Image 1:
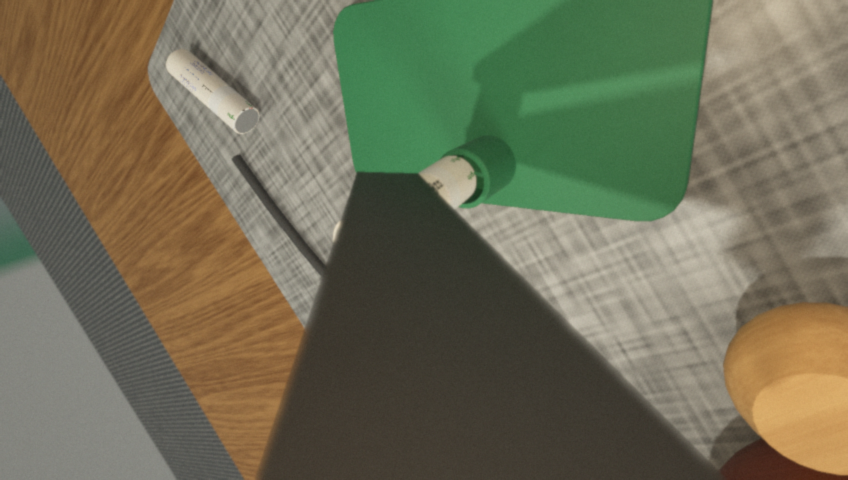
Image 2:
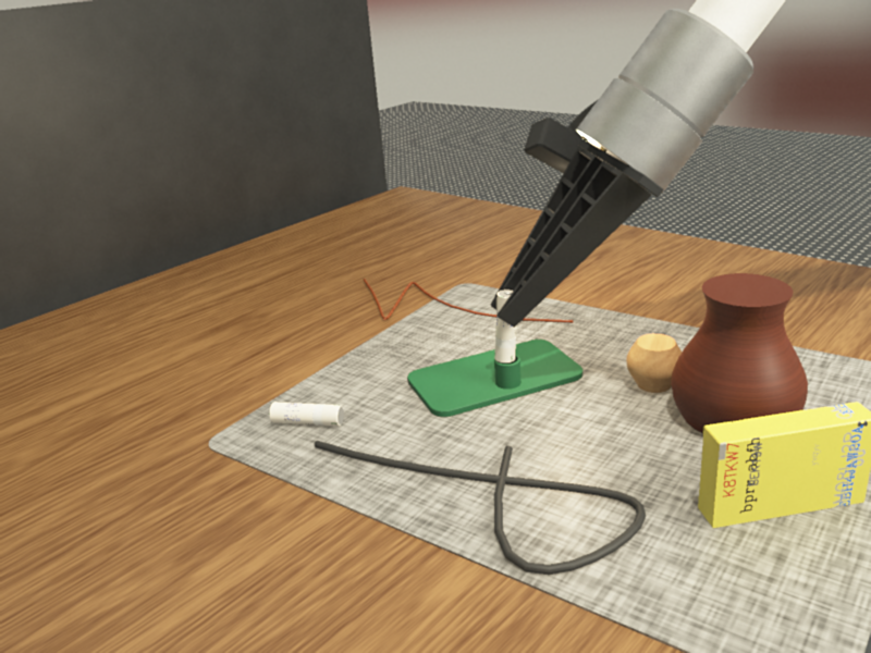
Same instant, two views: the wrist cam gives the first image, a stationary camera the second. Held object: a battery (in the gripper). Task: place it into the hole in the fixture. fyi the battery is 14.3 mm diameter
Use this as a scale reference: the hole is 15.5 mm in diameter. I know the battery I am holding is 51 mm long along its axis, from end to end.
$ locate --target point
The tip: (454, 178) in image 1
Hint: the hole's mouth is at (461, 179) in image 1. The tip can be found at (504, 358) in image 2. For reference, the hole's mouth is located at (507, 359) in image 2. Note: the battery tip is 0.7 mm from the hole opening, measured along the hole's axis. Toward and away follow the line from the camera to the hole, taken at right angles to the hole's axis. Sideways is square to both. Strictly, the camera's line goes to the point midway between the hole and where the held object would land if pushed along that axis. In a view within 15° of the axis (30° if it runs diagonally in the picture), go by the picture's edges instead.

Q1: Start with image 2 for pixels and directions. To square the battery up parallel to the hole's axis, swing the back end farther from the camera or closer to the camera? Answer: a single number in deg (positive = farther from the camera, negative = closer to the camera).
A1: -1.1
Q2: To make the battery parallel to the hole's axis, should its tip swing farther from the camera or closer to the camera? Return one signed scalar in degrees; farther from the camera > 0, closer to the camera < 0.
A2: 1.1
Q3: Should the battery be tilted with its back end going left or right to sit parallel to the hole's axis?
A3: left
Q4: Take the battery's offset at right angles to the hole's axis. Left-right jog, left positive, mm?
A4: -2 mm
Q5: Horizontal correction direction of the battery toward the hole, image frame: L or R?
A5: R
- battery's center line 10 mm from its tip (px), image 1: (440, 189)
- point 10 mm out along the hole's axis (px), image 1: (444, 189)
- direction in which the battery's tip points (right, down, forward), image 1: [0.48, -0.41, 0.78]
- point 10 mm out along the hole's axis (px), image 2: (506, 346)
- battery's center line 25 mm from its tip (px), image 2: (506, 326)
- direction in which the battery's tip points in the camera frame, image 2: [-0.01, 0.91, 0.41]
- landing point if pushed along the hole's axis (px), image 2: (504, 359)
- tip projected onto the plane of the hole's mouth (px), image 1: (455, 177)
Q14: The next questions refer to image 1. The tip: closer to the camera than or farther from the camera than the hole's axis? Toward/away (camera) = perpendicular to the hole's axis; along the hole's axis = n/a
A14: farther
